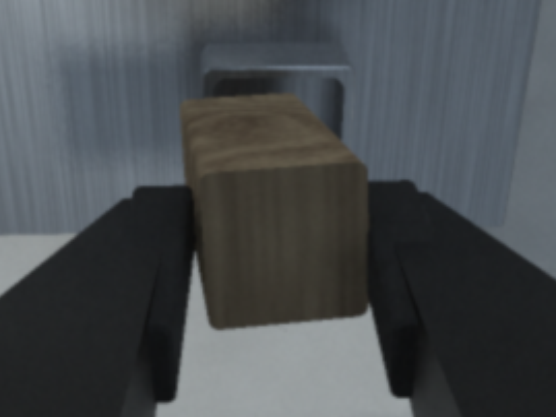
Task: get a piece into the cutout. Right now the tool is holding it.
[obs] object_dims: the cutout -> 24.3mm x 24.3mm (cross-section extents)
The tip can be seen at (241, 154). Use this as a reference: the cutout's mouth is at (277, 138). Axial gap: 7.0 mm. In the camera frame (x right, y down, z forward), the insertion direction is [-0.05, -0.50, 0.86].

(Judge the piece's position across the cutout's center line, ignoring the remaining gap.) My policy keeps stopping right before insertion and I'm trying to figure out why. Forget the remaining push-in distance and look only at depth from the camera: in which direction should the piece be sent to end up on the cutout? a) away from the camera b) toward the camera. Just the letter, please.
a

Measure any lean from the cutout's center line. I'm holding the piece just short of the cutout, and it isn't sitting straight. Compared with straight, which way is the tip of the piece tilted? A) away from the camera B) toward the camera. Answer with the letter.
A

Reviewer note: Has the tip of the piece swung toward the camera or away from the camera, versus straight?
The tip has swung 11° away from the camera.

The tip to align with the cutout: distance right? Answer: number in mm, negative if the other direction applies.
+7.0

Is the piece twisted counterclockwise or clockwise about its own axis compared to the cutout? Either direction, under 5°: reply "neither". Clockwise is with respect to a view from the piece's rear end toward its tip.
neither

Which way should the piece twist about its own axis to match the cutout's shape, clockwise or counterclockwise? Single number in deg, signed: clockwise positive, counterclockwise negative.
+2

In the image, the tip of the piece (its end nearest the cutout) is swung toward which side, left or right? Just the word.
left

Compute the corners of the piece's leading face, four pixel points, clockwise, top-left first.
(178, 100), (297, 92), (300, 205), (187, 214)

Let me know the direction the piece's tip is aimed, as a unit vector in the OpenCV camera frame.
[-0.13, -0.31, 0.94]

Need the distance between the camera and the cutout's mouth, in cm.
16.8 cm

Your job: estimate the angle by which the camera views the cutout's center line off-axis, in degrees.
25°

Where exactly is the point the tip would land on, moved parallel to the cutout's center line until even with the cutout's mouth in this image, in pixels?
(240, 138)

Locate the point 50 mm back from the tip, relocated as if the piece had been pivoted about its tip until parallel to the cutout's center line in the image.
(253, 317)
